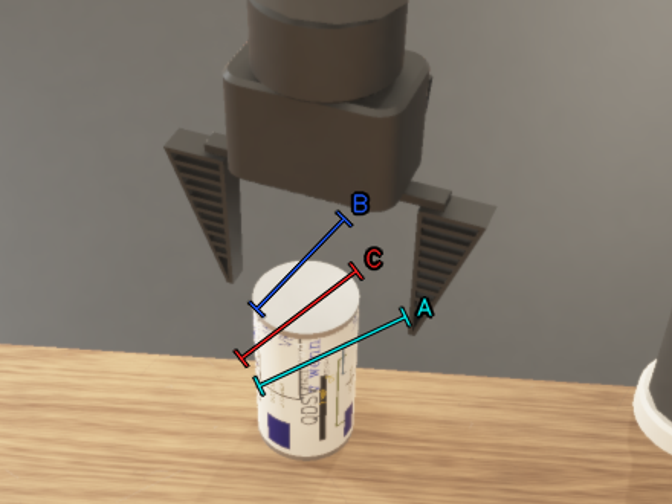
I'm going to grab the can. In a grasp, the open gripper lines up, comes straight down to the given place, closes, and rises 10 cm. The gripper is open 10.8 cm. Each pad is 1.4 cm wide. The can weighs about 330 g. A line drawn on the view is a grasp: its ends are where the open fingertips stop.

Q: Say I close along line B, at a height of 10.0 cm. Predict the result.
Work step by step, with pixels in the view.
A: Open fingertips: (256, 309) and (344, 218)
Way in: a finger hits the can at (262, 290).
Answer: A finger hits the can on the way in.
